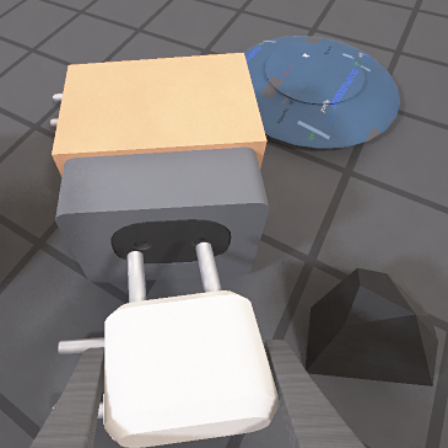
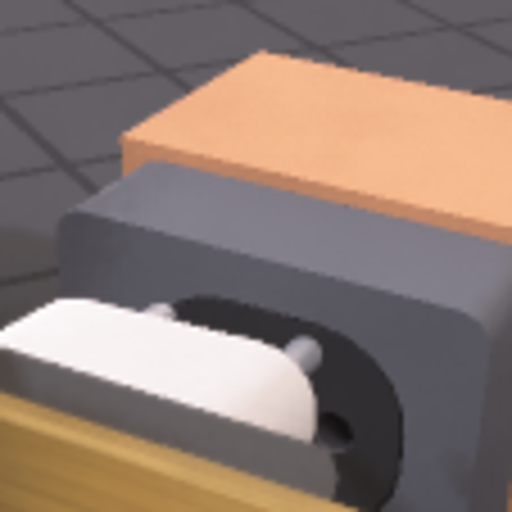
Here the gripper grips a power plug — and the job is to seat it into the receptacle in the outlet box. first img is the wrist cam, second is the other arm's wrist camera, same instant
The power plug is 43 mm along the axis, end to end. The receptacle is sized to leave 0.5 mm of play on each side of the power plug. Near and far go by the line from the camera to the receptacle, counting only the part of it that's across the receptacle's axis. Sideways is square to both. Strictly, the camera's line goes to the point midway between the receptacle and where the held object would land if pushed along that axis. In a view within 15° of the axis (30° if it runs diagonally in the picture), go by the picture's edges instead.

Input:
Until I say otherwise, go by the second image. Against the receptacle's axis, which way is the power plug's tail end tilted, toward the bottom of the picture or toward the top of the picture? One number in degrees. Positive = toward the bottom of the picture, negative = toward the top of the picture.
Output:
-2
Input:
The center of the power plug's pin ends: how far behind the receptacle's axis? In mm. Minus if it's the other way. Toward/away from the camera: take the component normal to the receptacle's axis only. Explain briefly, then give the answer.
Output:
The second image: tip at (233, 335), receptacle at (268, 413)
The first image: tip at (169, 250), receptacle at (171, 244)
Let g be the gap along the axis, d the offset away from the second image's camera, and s the offset downward in the second image
s ≈ -10.1 mm
In the second image it looks -3.9 mm out along the axis: 0.66 g + 0.75 d + 0.03 s = -3.9
In the first image it looks 1.6 mm out along the axis: 0.9 g + 0.36 d + 0.25 s = 1.6
Solving: g = 10.0 mm, d = -13.6 mm
Final answer: -13.6
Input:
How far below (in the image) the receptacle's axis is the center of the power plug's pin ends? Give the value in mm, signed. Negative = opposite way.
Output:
-10.1
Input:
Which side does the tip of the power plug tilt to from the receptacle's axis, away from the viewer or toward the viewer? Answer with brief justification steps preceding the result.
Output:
Tip at (233, 335)
20 mm back along its center line: (163, 389)
If it were straight, that would be at (149, 413)
The difference has a component of 24.9 px toward the viewer
At about 6.54 px/mm, that's 24.9 / 6.54 = 3.8 mm
Its tail end leans asin(3.8 / 20) = 11° that way, so its tip points away from the viewer
Final answer: Away
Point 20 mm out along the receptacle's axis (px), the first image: (174, 306)
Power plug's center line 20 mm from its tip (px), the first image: (178, 319)
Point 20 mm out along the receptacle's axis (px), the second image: (194, 490)
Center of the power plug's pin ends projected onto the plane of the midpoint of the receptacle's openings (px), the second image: (271, 301)
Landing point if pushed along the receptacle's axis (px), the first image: (167, 218)
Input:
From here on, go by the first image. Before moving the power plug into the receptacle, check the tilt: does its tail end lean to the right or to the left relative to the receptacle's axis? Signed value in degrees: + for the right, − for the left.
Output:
+5
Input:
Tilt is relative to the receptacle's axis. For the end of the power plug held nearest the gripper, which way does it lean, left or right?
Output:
right
